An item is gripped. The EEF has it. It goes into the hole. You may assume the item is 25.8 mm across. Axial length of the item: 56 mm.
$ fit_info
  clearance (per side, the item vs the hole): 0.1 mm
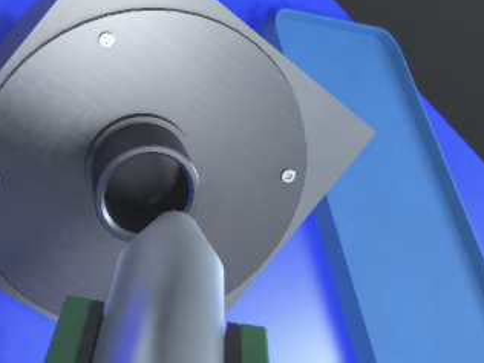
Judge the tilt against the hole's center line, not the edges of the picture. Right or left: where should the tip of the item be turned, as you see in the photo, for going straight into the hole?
left
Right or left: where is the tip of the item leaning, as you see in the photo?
right
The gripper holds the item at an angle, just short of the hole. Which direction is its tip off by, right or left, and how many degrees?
Right, 18 degrees
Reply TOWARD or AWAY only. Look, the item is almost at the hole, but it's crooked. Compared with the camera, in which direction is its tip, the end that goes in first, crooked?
TOWARD
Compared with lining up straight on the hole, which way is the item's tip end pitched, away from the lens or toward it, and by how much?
Toward the lens, 2°
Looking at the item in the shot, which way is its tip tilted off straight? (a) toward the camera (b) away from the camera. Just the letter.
a
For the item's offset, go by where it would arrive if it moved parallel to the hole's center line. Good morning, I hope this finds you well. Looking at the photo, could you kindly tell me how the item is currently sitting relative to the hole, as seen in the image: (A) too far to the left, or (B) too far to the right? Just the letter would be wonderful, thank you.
B
